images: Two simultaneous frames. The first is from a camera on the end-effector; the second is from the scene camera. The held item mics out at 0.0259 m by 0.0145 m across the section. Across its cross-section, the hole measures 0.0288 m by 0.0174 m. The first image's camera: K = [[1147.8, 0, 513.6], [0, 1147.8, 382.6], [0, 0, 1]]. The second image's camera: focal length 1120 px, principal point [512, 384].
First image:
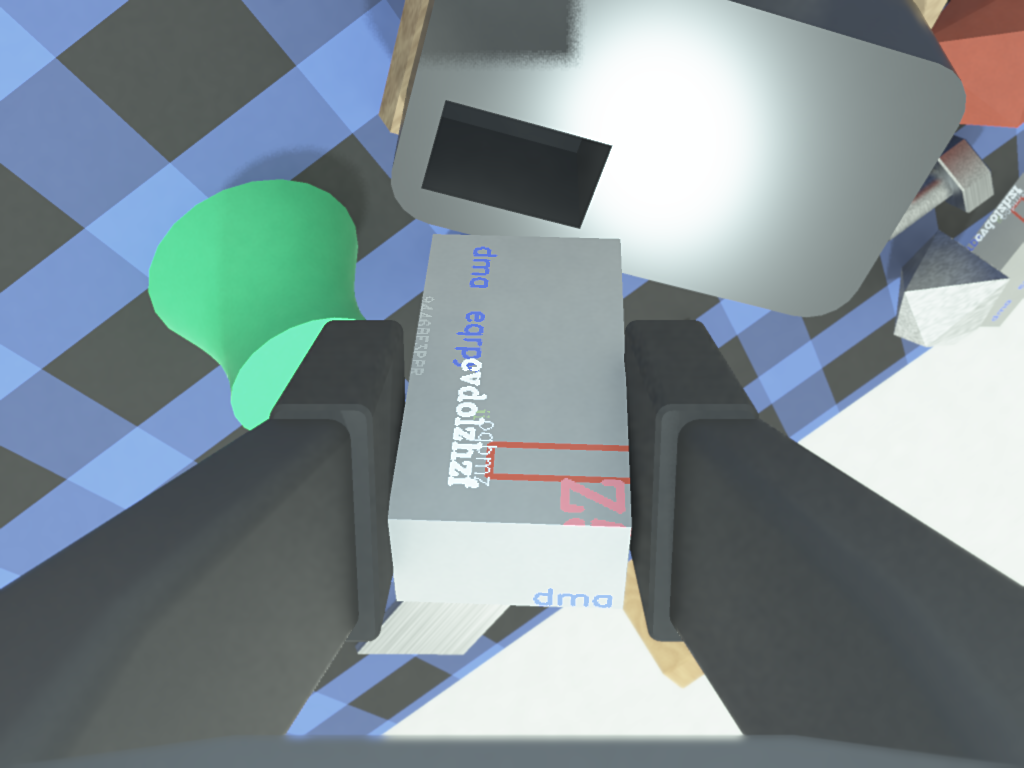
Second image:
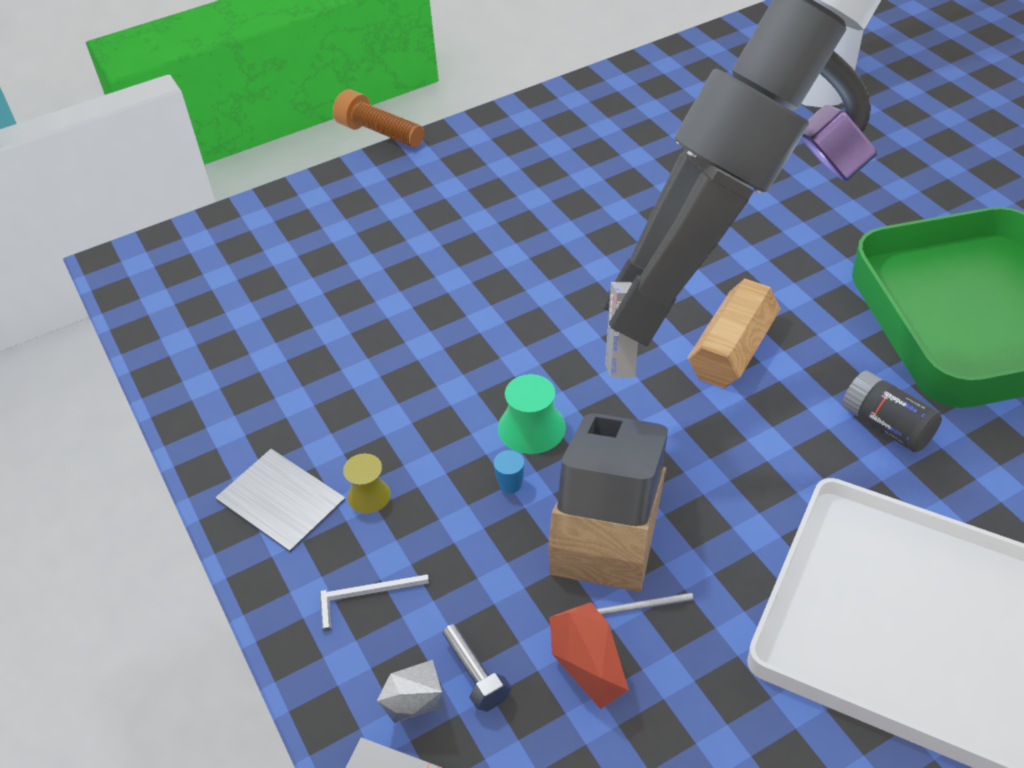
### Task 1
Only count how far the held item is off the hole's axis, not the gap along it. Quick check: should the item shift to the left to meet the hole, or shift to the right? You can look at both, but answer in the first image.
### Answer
It should shift to the left.
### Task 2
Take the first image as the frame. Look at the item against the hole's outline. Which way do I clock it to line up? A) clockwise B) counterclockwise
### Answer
A
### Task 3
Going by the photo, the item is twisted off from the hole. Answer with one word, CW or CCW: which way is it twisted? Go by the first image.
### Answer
CCW
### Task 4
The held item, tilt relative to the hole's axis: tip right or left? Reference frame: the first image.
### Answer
right
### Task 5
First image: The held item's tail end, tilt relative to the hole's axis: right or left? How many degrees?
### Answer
left, 1.5°
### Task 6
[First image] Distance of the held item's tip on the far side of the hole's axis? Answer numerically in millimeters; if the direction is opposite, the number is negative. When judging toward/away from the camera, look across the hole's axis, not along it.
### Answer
-5
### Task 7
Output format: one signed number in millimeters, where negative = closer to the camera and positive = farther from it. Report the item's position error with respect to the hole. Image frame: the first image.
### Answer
-5
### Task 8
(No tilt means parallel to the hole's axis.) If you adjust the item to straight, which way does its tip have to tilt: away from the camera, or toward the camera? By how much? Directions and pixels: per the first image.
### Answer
Away from the camera, 1.8 degrees
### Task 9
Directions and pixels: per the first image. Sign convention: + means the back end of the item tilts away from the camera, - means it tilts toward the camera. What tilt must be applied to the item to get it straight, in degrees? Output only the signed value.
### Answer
-1.8
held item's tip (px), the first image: [526, 277]
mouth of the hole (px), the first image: [515, 167]
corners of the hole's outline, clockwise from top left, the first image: [445, 99], [613, 145], [580, 229], [421, 188]
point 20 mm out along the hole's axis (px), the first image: [513, 234]
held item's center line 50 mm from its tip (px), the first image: [509, 557]
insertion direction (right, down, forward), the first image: [0.02, -0.66, 0.75]
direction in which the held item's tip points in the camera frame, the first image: [0.04, -0.69, 0.73]
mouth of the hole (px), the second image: [605, 427]
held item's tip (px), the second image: [619, 370]
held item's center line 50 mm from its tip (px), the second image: [626, 289]
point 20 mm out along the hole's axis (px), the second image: [608, 396]
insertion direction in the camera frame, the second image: [-0.08, 0.94, 0.34]
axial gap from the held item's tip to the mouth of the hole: 38 mm
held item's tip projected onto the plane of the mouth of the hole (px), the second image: [613, 428]
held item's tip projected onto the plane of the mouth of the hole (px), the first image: [528, 143]
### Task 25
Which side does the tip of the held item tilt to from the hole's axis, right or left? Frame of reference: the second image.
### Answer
right
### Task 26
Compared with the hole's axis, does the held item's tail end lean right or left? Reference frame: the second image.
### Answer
left
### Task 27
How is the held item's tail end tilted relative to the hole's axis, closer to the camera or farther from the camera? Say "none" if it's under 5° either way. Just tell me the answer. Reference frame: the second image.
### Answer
none
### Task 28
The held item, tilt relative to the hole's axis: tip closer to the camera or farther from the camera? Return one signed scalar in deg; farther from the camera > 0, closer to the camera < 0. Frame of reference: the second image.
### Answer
-1.2
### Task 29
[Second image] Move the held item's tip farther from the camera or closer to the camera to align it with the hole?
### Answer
farther
